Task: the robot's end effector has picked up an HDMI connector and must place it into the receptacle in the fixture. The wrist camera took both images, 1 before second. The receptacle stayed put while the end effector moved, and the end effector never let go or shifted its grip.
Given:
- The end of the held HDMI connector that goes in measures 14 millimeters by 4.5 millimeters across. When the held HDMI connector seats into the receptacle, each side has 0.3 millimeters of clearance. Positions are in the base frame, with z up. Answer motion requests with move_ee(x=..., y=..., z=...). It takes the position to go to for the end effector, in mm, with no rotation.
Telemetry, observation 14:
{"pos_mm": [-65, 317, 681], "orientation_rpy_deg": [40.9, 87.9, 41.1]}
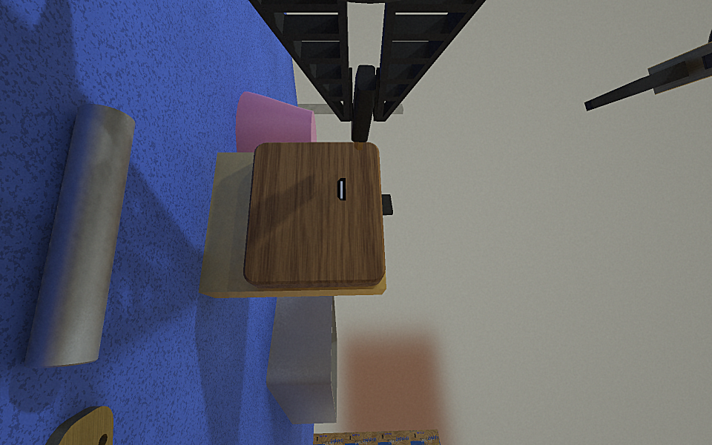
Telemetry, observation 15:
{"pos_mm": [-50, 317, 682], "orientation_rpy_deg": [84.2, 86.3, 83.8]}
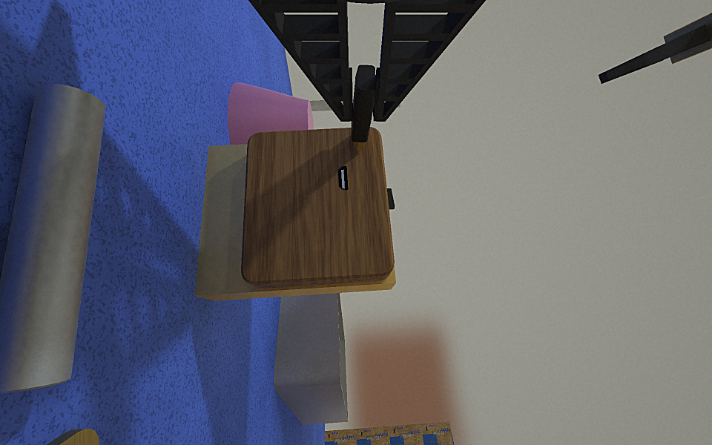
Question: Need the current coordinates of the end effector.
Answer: [-50, 317, 682]
